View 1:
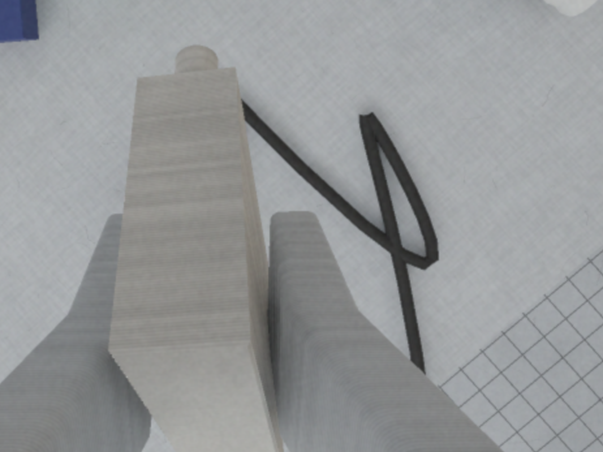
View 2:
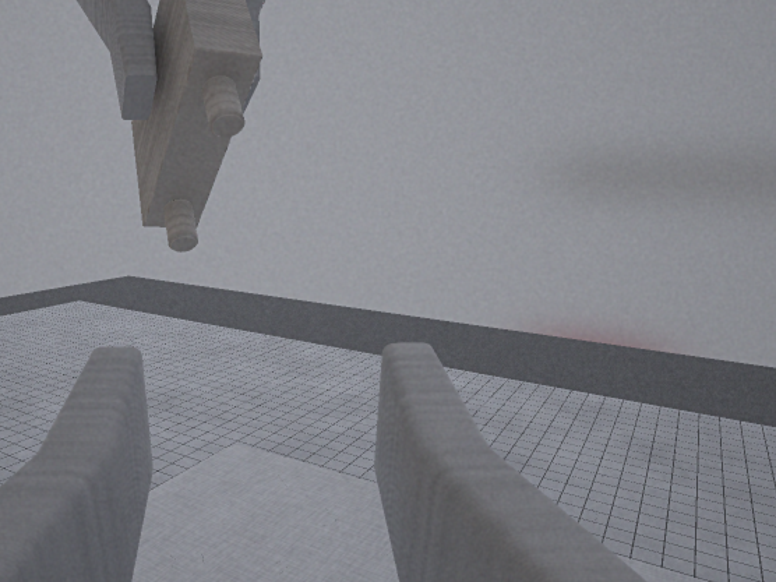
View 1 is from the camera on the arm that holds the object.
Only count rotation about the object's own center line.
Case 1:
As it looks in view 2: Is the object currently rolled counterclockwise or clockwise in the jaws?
clockwise

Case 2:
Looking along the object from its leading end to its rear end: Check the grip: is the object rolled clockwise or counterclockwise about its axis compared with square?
clockwise

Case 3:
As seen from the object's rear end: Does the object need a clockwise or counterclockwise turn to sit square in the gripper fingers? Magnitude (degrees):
clockwise, 8 degrees
